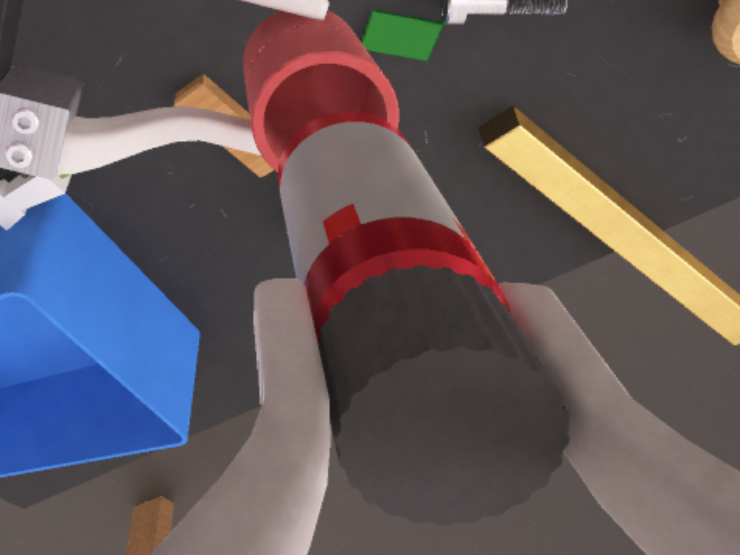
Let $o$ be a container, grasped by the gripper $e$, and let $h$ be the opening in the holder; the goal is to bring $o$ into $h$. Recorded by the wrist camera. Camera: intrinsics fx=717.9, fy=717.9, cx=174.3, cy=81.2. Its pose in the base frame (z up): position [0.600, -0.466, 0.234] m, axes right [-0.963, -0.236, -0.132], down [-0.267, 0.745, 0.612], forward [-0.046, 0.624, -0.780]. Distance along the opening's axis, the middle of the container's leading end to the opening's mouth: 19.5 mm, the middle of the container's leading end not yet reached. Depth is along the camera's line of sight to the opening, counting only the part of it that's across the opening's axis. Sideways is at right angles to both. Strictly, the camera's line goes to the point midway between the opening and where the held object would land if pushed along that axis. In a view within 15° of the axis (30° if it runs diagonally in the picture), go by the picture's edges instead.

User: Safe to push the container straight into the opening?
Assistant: Yes. It's lined up and straight, so guide it straight in.
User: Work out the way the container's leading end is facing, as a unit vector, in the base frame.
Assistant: [0.00, 0.33, -0.94]
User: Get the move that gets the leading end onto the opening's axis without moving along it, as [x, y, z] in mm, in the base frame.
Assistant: [0.0, 0.0, 0.0]
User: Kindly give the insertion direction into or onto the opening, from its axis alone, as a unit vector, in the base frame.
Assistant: [0.00, 0.33, -0.94]
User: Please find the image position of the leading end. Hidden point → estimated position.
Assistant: [343, 168]
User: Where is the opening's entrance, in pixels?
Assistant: [324, 121]
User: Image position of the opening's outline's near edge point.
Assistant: [303, 68]
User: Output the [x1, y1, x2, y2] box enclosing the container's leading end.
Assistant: [289, 118, 398, 215]
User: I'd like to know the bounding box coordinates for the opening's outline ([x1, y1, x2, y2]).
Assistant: [263, 63, 386, 176]
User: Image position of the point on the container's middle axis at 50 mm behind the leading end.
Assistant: [437, 404]
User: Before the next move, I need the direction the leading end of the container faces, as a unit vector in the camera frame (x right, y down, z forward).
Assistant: [0.05, -0.33, 0.94]
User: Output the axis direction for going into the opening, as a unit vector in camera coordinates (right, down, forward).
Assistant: [0.05, -0.33, 0.94]
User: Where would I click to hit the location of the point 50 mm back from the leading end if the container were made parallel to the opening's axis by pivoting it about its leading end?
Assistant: [437, 404]
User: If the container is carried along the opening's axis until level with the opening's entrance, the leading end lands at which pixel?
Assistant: [324, 121]
